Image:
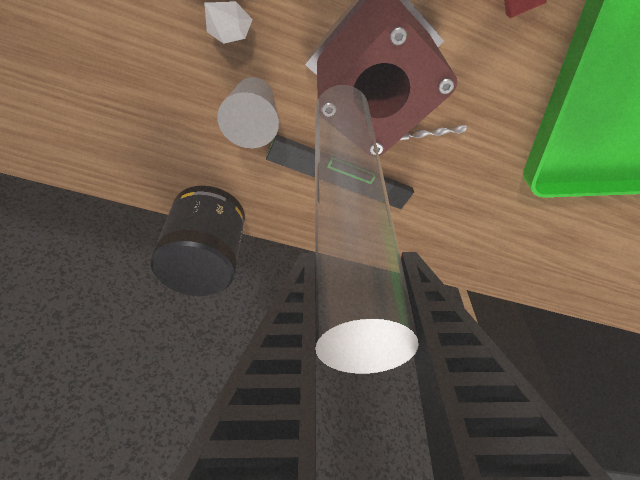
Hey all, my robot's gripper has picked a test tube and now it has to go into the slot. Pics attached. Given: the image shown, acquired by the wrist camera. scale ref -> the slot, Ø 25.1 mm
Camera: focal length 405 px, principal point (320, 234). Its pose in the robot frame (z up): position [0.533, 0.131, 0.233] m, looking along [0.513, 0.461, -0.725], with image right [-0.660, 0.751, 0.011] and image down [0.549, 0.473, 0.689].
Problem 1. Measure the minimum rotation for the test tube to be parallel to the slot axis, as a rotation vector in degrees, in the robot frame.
[0, 0, 0]

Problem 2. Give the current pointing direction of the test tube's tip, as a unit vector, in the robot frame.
[0.00, 0.00, -1.00]

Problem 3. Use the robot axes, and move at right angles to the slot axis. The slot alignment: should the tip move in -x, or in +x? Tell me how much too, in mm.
-x, 13.6 mm

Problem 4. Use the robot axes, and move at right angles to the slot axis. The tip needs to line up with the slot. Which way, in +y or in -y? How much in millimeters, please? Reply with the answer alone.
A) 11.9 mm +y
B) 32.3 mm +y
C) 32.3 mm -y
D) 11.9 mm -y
A

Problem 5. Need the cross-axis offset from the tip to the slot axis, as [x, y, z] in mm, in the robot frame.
[-13.6, 11.9, 0.0]

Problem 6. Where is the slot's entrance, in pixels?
(381, 91)

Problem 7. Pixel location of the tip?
(341, 110)

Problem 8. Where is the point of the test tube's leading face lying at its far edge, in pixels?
(346, 130)

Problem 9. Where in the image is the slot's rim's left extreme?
(353, 98)

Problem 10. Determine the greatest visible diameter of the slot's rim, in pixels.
59 px

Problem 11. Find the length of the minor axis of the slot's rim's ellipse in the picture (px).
53 px

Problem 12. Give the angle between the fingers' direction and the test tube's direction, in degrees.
0.0°

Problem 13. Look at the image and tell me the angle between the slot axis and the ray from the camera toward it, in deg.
25.7°

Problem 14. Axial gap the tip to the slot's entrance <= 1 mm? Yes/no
no

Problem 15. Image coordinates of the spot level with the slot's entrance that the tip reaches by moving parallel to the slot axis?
(340, 97)

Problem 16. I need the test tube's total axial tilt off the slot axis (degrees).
0.0°
